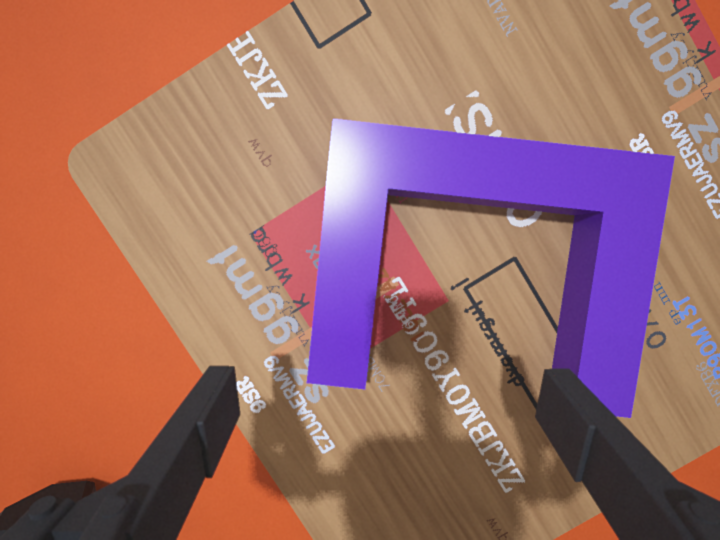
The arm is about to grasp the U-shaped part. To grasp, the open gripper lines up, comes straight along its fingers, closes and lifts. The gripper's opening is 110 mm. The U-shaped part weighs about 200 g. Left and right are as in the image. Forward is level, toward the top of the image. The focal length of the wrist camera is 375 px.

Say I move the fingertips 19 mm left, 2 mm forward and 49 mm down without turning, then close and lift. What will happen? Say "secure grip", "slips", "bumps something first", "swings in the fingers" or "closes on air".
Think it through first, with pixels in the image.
Open fingertips: [232, 348] and [453, 350]
Their height above the table: 14 mm
Way in: clear.
The fingers overlap it by 12 mm from their tips.
Width at the pads: 29 mm
Once gripped, the pads press on it head-on.
Weight: about 200 g
Center of mass: [481, 243]
The pads can hold that.
Answer: secure grip

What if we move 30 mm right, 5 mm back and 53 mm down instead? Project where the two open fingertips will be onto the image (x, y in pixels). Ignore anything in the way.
[332, 360] and [549, 361]

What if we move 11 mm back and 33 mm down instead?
[262, 384] and [504, 386]

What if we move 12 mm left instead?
[206, 390] and [507, 393]

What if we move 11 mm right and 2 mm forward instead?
[269, 385] and [570, 387]
